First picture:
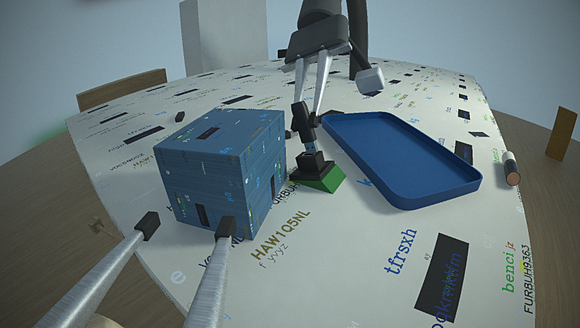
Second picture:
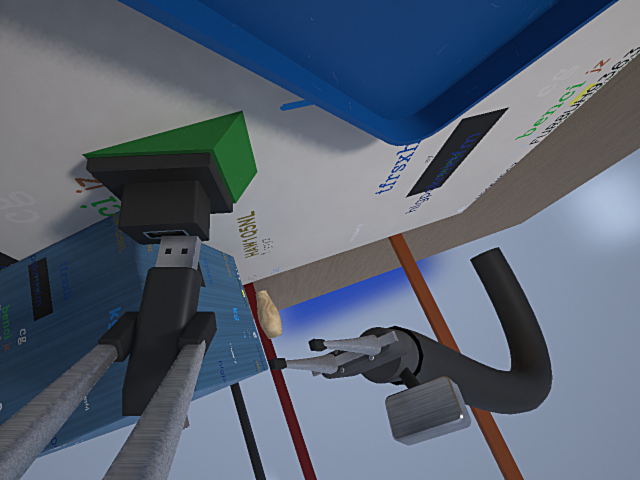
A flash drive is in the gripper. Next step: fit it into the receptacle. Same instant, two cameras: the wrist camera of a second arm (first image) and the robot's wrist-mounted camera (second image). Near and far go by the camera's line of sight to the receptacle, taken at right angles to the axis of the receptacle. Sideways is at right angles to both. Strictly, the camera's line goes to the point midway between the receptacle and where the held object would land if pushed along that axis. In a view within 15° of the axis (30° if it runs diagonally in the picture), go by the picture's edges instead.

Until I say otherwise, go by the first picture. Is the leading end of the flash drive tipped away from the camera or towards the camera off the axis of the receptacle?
towards
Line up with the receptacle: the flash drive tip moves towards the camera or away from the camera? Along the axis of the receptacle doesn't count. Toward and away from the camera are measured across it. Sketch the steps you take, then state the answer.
The first picture: leading end at (312, 152), receptacle at (308, 154)
The second picture: leading end at (181, 238), receptacle at (166, 234)
Let g be the gap along the axis, d the offset away from the first picture's camera, and s the offset to the right in the first picture
s ≈ 4.6 mm
In the first picture it looks 0.9 mm out along the axis: 0.95 g + 0.32 d = 0.9
In the second picture it looks 4.8 mm across the axis (right is positive): -0.82 d + 0.57 s = 4.8
Solving: g = 1.8 mm, d = -2.7 mm
Final answer: away
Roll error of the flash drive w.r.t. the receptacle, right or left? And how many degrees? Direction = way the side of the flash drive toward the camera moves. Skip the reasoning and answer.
2° right
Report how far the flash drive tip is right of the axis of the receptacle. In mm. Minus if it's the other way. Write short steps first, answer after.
Leading end at (312, 152), receptacle at (308, 154)
Gap along the axis ≈ 1.8 mm
Pushed straight in, it lands at (313, 154)
Its miss has a component of 4.4 px right
Scale that way ≈ 0.97 px/mm
Offset = 4.4 / 0.97 = 4.5 mm
Final answer: 4.5
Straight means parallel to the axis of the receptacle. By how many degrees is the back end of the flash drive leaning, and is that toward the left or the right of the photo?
2°, toward the left.
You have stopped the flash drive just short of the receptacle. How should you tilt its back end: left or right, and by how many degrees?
Right, 2°
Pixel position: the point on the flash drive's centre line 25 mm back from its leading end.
(305, 129)
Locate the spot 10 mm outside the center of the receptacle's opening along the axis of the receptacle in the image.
(306, 145)
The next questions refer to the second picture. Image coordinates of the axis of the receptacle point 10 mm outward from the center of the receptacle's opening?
(164, 262)
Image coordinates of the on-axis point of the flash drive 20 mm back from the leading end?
(171, 296)
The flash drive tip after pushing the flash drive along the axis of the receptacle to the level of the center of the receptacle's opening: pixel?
(182, 233)
